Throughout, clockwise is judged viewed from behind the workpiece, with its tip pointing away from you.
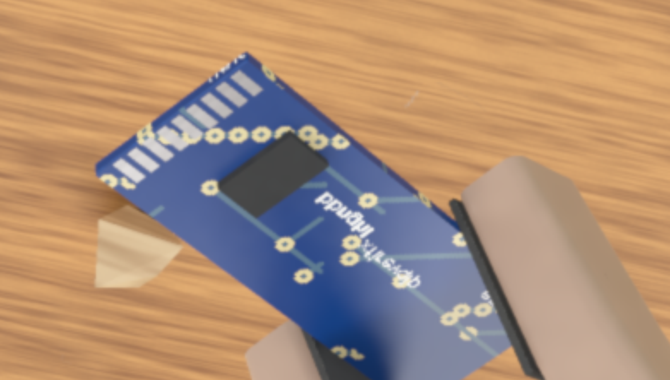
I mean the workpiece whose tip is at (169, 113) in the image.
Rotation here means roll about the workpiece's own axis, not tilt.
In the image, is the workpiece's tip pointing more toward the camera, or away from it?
toward
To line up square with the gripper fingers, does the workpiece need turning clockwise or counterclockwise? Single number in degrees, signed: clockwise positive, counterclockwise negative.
0.1
